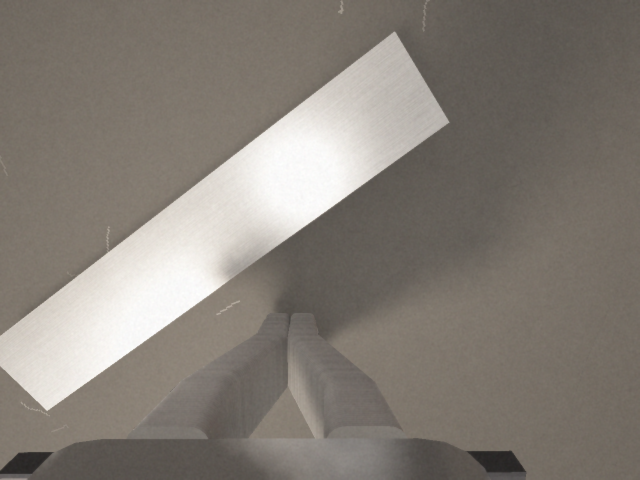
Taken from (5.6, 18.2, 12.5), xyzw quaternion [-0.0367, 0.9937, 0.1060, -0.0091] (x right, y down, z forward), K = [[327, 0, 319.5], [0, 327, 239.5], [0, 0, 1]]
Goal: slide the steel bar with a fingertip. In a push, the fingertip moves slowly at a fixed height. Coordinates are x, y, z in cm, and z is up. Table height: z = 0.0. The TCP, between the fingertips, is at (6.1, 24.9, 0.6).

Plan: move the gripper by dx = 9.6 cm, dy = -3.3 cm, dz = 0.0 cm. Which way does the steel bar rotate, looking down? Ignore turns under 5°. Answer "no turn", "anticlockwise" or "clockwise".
clockwise

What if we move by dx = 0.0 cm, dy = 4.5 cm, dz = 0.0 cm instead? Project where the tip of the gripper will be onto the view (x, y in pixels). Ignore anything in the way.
(284, 436)

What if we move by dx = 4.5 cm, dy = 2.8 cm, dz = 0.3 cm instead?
(176, 400)
